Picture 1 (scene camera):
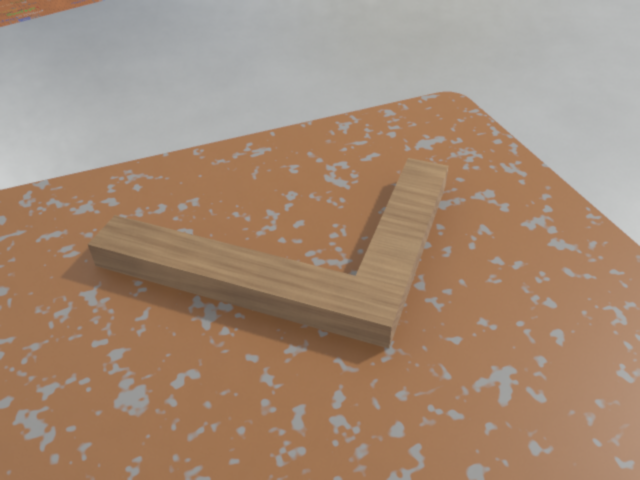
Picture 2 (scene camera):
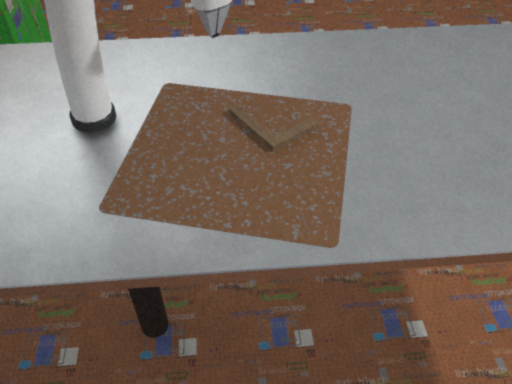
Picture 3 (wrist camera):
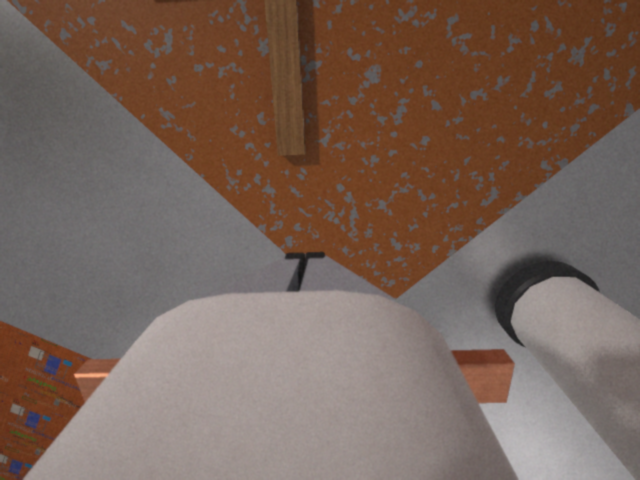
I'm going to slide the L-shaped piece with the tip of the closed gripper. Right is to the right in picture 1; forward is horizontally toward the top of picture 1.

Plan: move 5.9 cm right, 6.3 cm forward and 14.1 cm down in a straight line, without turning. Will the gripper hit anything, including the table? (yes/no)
no
